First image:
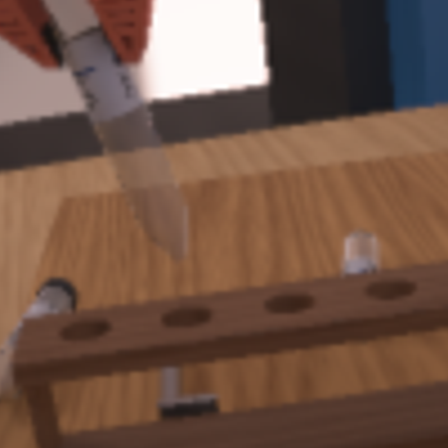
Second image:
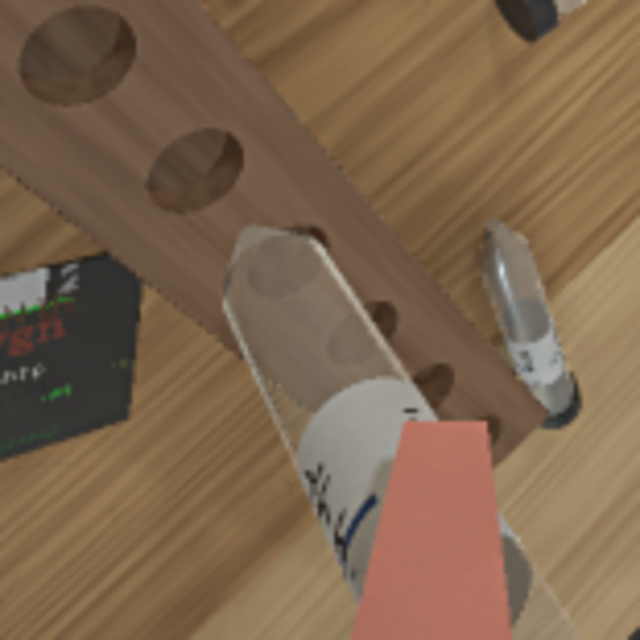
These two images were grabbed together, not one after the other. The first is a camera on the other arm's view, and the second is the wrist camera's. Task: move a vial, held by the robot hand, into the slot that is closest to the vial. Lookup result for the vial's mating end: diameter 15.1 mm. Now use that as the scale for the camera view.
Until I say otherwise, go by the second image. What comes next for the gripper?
Swing the vial's tail end 2.8 degrees right and 14.5 degrees away from the camera, pivoting on its leading end. Move the vial 1.2 mm left. Then guide it straight in.
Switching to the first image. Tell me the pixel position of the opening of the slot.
(187, 316)
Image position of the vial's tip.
(180, 258)
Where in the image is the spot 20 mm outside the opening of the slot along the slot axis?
(178, 252)
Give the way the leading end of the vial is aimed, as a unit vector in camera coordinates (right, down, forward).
[0.35, 0.86, 0.37]
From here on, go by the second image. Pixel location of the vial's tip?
(251, 237)
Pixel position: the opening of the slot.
(197, 171)
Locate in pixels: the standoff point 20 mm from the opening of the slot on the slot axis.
(249, 249)
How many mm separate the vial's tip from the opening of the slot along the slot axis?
17.9 mm
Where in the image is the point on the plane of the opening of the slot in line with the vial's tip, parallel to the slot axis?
(204, 168)
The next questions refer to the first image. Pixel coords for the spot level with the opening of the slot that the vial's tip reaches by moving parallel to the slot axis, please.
(188, 315)
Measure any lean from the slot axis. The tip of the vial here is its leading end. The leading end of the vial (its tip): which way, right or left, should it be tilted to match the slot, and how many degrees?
Left, 14.8°
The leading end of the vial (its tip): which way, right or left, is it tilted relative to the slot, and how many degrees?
Right, 14.8°
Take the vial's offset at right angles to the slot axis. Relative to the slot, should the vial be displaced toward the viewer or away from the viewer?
Toward the viewer
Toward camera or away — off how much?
1.1 mm away from the camera.
